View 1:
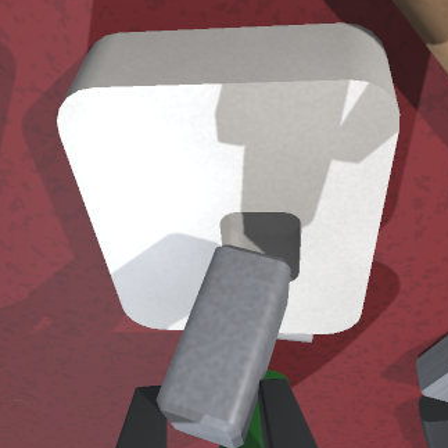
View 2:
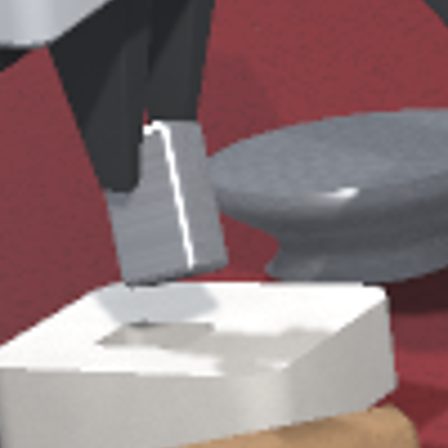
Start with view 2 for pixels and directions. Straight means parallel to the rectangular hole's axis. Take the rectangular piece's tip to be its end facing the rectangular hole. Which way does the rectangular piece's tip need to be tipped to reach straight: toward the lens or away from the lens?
Away from the lens, by 20°.
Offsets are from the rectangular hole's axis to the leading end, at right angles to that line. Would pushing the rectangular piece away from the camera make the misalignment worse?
No
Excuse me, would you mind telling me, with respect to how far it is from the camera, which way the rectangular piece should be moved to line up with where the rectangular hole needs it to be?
Farther from the camera
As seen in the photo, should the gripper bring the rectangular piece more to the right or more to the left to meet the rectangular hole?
It should bring it more to the left.
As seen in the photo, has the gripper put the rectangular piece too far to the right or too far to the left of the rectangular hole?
It has put it too far to the right.
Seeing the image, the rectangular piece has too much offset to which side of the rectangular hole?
The right
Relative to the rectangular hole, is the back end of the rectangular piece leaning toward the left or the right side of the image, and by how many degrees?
Toward the left side, 3 degrees
